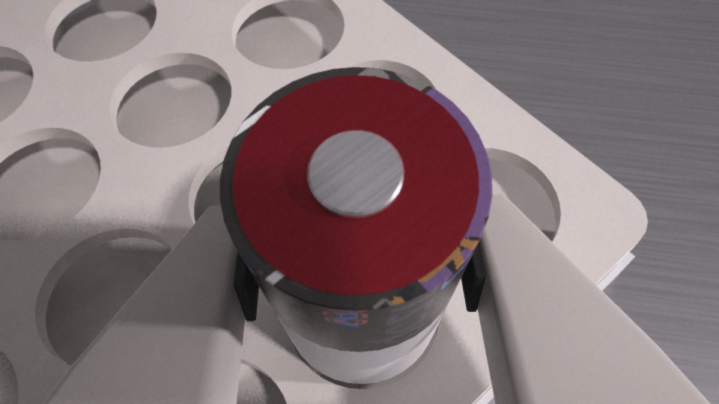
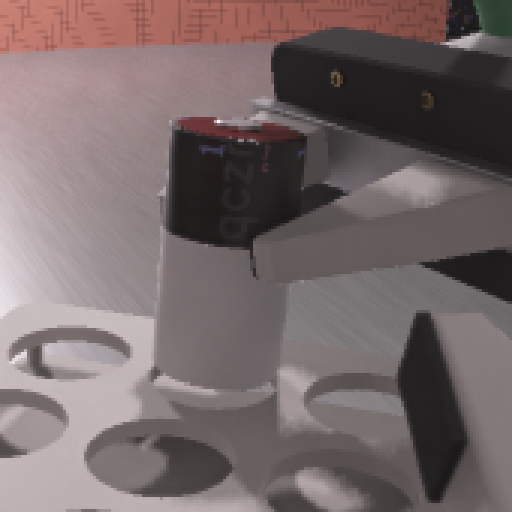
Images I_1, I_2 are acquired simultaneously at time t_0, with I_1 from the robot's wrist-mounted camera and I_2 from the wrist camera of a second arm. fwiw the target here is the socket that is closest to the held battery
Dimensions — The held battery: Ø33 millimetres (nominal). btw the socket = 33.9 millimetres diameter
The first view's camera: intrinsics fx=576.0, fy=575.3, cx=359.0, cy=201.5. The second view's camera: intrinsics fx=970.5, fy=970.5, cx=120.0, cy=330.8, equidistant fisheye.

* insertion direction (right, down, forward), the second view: [0.00, 0.91, 0.41]
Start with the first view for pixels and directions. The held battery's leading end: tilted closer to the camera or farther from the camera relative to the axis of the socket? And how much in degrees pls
farther, 4.8°
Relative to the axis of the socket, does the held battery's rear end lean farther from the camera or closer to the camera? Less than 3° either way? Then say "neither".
closer
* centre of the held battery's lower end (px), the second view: (215, 363)
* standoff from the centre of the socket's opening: 3.9 mm
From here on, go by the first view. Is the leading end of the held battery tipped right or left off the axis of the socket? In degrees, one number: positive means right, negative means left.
-0.6
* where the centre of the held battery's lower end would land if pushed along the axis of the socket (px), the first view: (361, 311)
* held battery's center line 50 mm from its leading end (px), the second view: (235, 172)
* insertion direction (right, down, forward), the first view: [0.03, 0.49, 0.87]
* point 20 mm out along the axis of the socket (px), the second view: (216, 305)
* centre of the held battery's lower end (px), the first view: (361, 305)
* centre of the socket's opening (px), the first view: (362, 310)
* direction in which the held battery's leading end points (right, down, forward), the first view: [0.01, 0.42, 0.91]
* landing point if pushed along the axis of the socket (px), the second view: (214, 377)
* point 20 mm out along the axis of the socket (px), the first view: (360, 276)
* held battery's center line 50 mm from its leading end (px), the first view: (357, 212)
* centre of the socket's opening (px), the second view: (213, 377)
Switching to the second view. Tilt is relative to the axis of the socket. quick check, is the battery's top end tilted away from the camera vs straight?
yes
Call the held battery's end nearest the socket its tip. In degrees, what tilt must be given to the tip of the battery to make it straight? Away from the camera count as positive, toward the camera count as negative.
+3.4°
